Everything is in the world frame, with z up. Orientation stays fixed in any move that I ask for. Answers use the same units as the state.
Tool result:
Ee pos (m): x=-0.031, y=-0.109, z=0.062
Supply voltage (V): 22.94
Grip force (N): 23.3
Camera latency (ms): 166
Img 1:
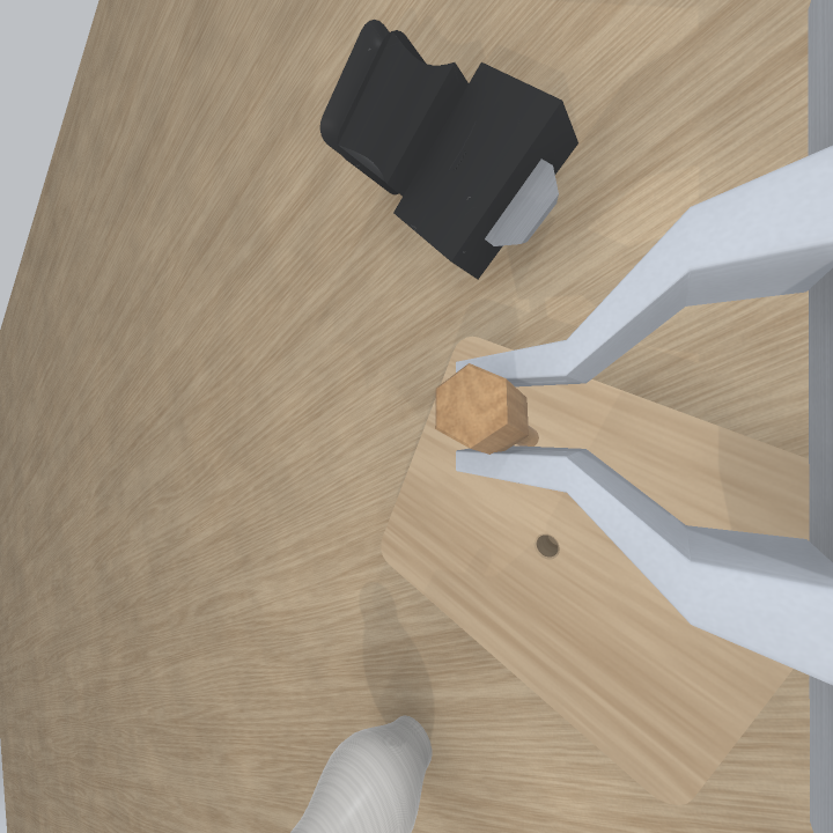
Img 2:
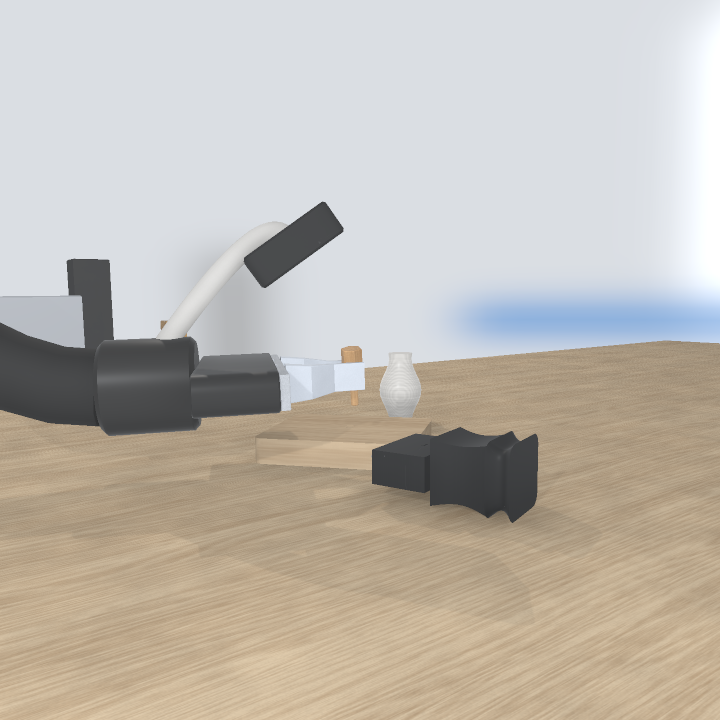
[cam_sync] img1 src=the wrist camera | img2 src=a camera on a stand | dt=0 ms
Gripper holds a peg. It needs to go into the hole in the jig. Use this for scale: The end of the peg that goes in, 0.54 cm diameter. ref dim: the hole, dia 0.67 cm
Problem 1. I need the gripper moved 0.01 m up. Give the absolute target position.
x=-0.031, y=-0.109, z=0.072
